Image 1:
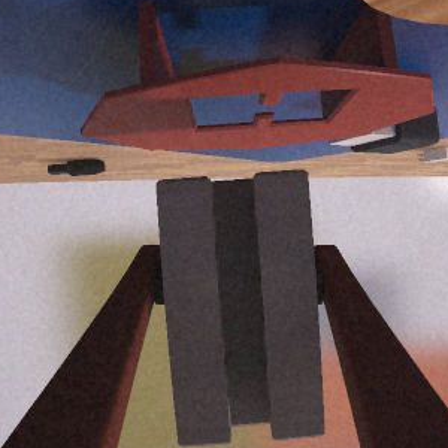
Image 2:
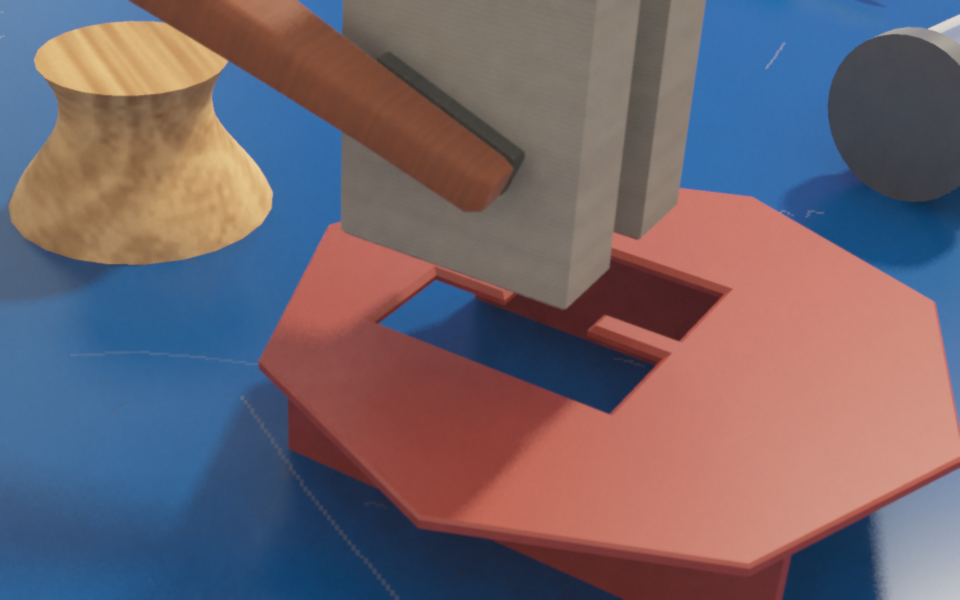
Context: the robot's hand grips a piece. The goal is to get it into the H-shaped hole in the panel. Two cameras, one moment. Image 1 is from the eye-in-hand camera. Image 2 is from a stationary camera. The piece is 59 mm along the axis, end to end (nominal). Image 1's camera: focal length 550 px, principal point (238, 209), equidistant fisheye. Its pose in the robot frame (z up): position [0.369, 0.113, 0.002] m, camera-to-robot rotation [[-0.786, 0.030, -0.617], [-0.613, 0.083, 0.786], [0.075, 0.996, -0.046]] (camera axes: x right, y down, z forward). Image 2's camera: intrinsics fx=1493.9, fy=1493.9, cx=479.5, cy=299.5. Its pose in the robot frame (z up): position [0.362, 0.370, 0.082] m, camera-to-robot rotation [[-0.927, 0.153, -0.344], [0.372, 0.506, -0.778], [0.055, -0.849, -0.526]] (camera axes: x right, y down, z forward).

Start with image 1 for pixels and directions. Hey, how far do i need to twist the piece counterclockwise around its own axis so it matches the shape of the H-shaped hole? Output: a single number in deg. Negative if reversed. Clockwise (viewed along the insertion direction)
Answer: -1

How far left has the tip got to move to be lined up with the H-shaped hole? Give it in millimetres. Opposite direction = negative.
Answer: -9.7

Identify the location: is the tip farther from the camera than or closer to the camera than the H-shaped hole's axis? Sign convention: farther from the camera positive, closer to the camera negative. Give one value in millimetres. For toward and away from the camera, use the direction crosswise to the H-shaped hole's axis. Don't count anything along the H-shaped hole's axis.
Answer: -2.7

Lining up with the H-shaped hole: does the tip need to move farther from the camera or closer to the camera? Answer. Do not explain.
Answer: farther
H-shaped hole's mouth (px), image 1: (267, 112)
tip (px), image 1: (232, 181)
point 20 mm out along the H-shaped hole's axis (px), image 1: (273, 193)
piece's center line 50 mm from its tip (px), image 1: (247, 387)
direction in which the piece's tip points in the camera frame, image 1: [-0.07, -1.00, 0.05]
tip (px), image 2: (513, 222)
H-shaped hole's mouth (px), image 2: (554, 303)
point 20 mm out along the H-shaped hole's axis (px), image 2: (566, 175)
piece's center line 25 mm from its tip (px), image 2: (527, 41)
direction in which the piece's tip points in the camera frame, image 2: [-0.05, 0.85, 0.53]
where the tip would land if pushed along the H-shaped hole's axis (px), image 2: (505, 329)
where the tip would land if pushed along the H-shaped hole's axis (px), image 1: (227, 113)

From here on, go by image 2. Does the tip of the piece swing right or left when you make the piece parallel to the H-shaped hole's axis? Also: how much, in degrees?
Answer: 0 degrees
